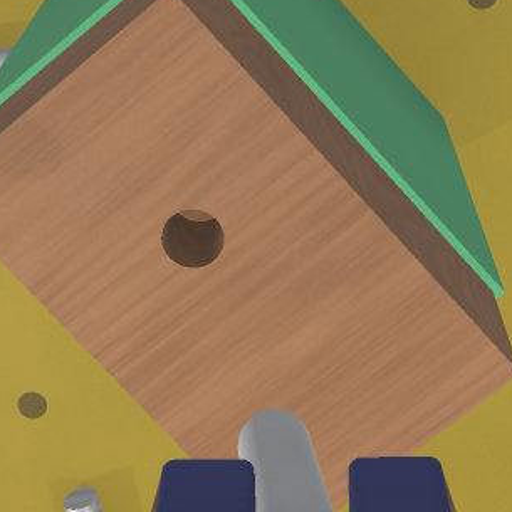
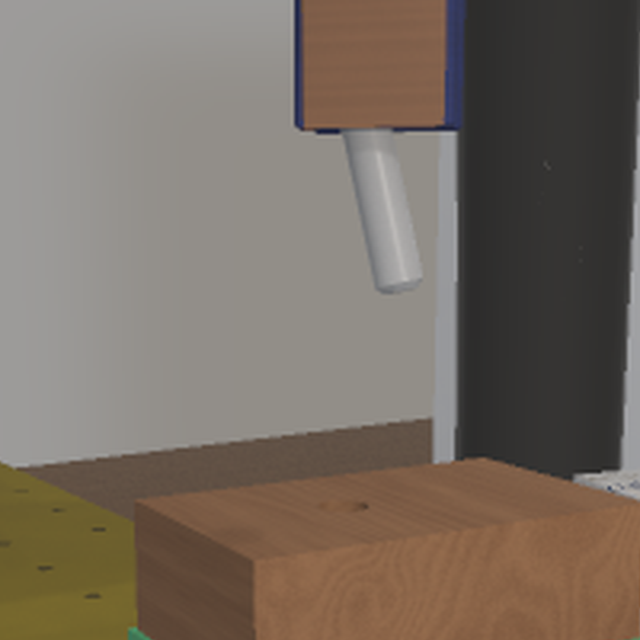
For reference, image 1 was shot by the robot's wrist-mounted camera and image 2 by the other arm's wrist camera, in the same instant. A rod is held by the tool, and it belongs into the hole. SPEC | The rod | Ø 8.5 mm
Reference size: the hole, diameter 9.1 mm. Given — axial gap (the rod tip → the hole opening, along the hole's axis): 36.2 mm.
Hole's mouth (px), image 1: (192, 238)
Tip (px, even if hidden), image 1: (273, 441)
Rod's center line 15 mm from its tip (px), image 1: (286, 495)
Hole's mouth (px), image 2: (342, 506)
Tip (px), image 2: (400, 291)
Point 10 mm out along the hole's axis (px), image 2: (343, 449)
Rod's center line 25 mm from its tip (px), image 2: (370, 149)
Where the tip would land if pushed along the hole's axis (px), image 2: (397, 493)
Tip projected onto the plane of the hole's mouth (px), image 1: (274, 290)
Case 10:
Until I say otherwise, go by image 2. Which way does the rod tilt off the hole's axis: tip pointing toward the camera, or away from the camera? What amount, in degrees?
Toward, 7 deg
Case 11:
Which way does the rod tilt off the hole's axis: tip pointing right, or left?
Right
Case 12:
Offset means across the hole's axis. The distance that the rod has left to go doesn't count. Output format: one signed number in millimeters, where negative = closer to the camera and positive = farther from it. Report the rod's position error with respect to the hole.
10
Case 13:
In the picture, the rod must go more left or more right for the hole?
More left
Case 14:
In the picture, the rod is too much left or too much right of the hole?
Too much right
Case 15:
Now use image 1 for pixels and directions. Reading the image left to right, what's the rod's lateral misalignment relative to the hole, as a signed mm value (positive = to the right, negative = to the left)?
+12 mm
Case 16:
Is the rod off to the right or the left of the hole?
It's off to the right.
